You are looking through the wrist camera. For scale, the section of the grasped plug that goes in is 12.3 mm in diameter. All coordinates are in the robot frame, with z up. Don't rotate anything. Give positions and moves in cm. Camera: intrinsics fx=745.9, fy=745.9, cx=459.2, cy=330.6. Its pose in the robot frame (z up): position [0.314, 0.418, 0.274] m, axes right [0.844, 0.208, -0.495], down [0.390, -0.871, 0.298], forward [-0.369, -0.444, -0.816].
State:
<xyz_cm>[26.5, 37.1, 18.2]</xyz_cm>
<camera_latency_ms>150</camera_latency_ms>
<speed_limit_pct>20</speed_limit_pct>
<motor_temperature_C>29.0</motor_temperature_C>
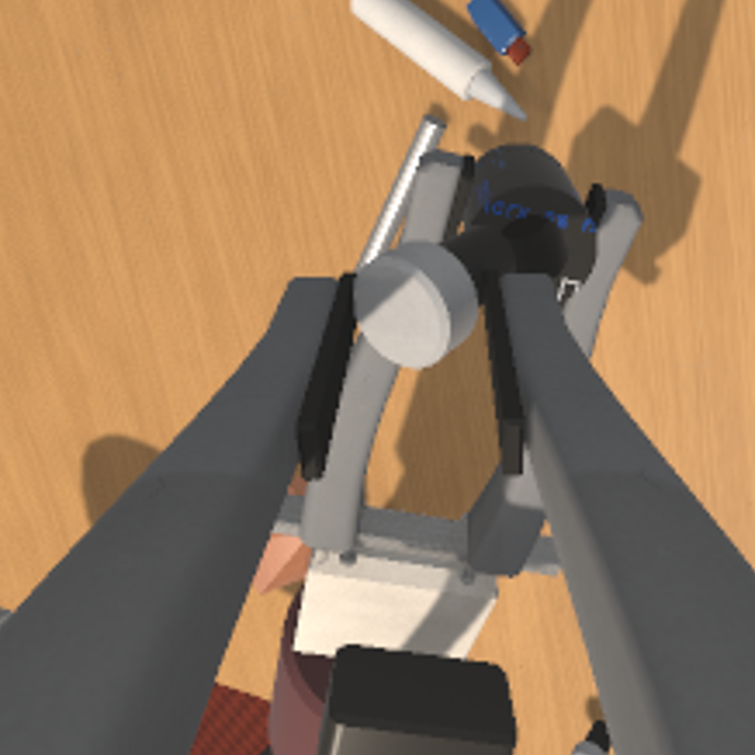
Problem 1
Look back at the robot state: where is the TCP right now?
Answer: [26.5, 37.1, 18.2]

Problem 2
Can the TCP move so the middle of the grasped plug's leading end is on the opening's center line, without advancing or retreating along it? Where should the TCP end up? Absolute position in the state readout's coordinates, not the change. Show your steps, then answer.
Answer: Now at [26.5, 37.1, 18.2]
Move by [0.7, 0.1, -0.4]
x: 26.5 + 0.7 = 27.2
y: 37.1 + 0.1 = 37.2
z: 18.2 - 0.4 = 17.8
So: [27.2, 37.2, 17.8]
